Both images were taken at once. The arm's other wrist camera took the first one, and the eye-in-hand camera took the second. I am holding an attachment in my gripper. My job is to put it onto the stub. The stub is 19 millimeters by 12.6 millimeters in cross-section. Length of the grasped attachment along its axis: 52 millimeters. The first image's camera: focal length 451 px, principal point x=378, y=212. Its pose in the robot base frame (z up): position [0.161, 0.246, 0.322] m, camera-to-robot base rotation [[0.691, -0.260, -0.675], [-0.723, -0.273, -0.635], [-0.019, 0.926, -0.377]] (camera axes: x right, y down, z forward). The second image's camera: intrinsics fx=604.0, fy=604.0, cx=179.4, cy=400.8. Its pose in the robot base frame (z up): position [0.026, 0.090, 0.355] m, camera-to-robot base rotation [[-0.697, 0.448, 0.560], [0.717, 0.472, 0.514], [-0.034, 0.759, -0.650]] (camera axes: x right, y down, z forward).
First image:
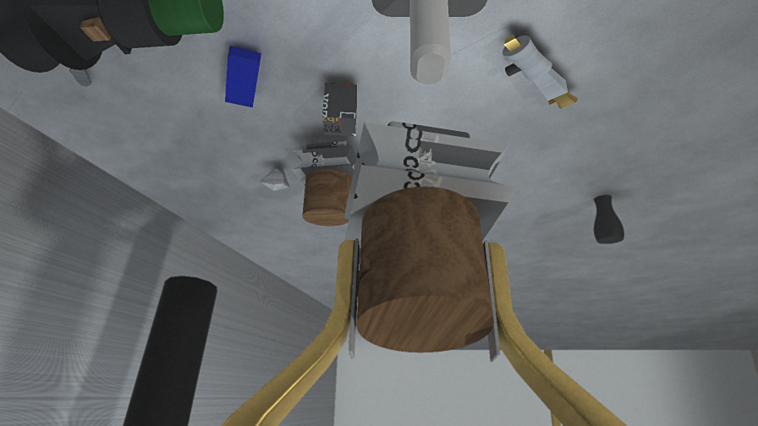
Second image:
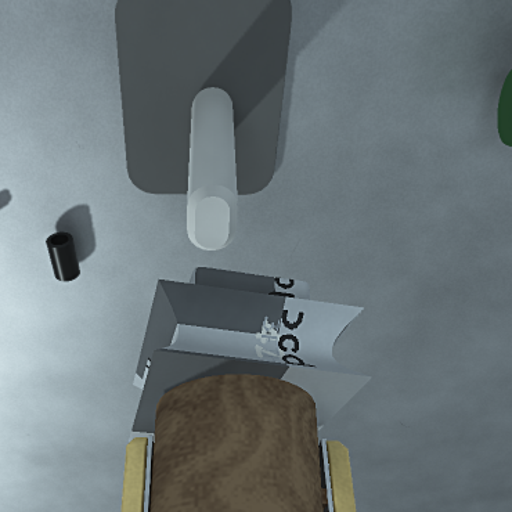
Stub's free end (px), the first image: x=430, y=69
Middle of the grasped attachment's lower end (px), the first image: x=417, y=162
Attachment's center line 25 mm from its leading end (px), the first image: x=420, y=231
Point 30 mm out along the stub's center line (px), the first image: x=432, y=149
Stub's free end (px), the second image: x=212, y=223
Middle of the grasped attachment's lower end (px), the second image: x=234, y=315
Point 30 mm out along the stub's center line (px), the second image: x=212, y=301
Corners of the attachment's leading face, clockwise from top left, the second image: x=194, y=264, x=312, y=281, x=265, y=355, x=169, y=344
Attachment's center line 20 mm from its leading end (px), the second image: x=234, y=399
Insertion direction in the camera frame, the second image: [0.03, -0.76, 0.65]
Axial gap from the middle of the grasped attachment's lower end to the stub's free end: 34 mm
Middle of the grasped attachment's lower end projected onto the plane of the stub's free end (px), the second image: x=230, y=223
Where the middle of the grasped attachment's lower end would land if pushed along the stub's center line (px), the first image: x=415, y=69
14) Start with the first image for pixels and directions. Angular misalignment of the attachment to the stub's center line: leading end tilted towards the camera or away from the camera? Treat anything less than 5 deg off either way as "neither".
Away
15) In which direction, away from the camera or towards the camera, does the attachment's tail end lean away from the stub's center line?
Towards
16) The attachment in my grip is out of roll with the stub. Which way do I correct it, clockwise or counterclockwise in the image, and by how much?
Counterclockwise, by 11.3°.
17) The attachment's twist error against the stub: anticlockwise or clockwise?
The twist error is clockwise.
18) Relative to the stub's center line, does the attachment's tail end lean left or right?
Right
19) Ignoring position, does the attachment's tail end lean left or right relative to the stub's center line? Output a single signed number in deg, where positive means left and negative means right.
-1.5
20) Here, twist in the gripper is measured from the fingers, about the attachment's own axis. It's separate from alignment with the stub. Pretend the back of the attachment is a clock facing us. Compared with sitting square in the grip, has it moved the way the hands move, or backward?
It has moved the way the hands move, 11.2°.
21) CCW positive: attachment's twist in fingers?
-11.2°
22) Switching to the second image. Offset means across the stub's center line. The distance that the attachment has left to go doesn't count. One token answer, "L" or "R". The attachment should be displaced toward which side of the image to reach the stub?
L
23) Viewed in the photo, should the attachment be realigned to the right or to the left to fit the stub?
Left
